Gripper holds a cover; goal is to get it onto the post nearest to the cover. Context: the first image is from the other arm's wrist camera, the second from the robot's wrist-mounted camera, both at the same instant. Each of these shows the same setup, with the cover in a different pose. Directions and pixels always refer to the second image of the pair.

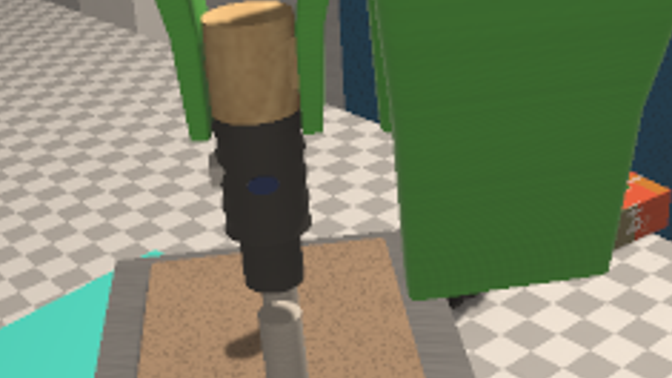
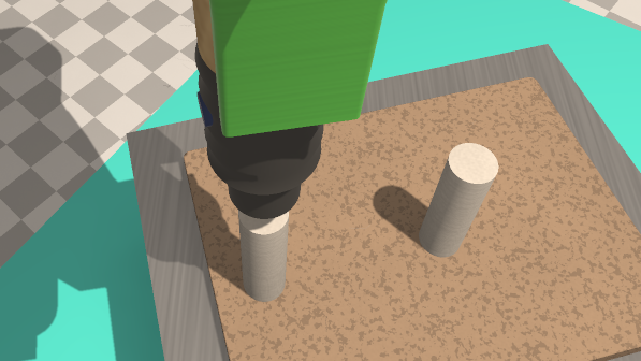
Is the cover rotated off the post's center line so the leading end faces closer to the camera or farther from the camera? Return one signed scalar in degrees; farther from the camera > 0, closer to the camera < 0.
0
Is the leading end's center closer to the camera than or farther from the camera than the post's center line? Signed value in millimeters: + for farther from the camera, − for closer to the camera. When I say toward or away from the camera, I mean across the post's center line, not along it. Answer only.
0
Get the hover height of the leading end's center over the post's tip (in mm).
11 mm

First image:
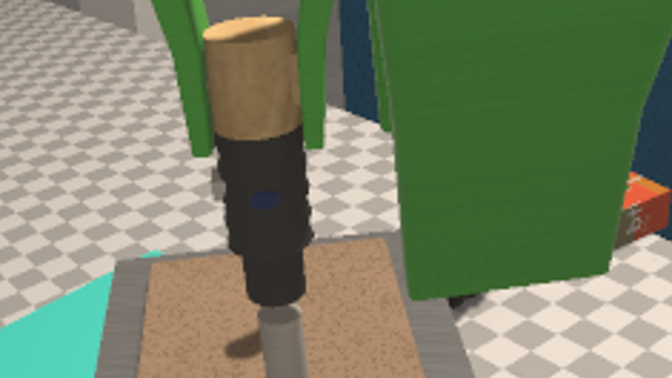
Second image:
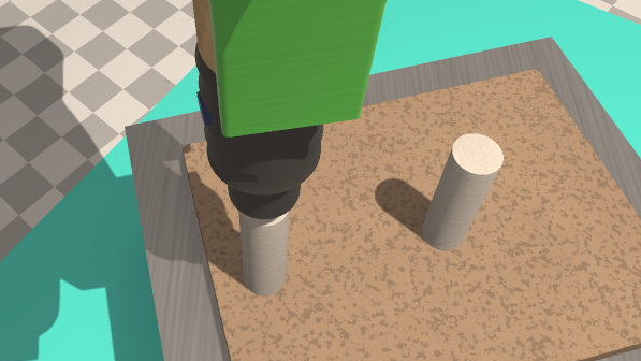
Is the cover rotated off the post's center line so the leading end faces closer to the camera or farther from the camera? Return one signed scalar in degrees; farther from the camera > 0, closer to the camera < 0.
0
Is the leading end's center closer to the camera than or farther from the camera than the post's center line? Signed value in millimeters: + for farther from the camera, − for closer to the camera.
0
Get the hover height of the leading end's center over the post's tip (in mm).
7 mm

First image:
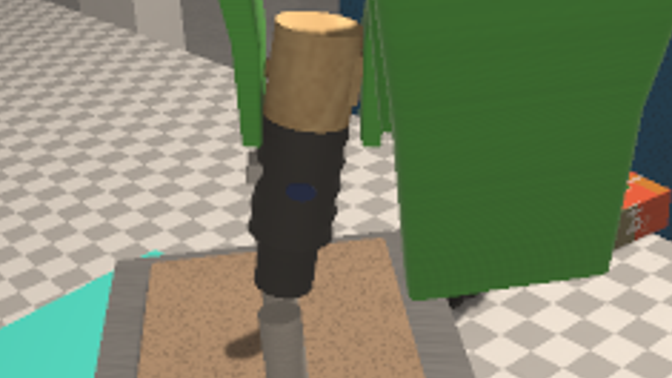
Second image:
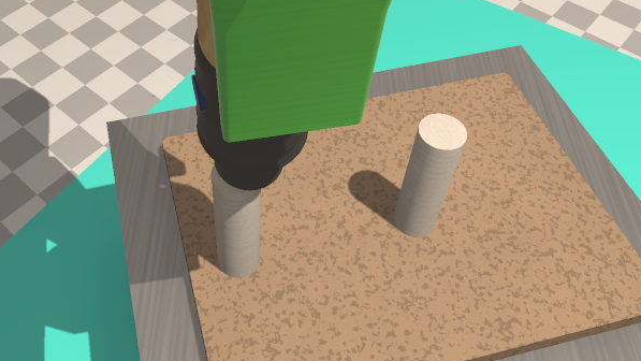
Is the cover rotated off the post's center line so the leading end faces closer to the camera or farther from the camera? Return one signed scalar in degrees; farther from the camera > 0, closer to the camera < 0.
12
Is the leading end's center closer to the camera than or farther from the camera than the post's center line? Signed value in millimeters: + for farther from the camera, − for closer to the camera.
-1
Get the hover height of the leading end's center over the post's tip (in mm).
8 mm

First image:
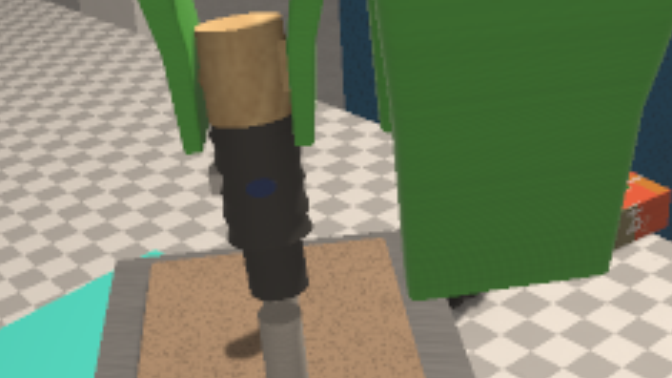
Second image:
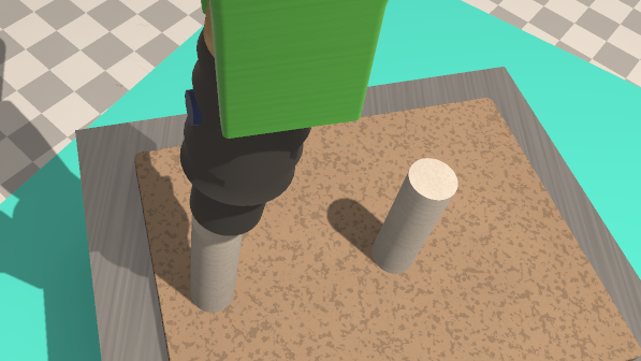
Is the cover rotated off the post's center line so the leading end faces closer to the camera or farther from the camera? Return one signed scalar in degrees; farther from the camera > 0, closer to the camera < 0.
-5
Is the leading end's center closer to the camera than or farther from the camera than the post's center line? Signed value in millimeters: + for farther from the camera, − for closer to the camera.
0
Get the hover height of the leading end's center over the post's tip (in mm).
7 mm
